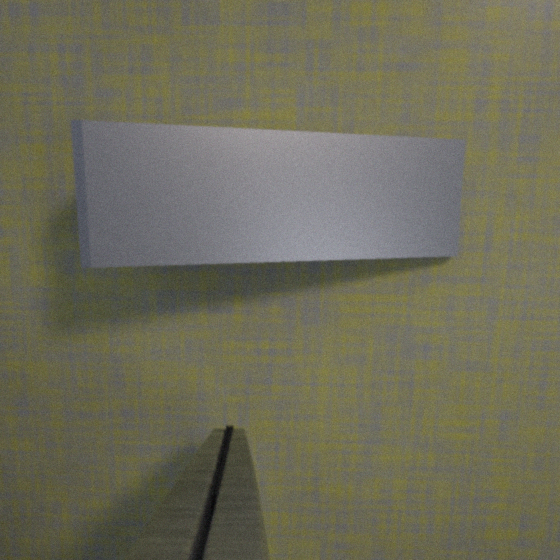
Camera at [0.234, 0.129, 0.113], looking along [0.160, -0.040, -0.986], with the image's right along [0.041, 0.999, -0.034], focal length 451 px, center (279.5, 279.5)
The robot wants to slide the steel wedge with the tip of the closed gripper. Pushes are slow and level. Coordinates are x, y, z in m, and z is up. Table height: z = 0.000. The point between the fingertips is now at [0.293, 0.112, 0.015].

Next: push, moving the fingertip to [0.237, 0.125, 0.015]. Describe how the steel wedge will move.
It slides, and turns counterclockwise by about 20° (seen from above).

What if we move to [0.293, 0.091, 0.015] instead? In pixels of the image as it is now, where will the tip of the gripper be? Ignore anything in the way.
[145, 459]
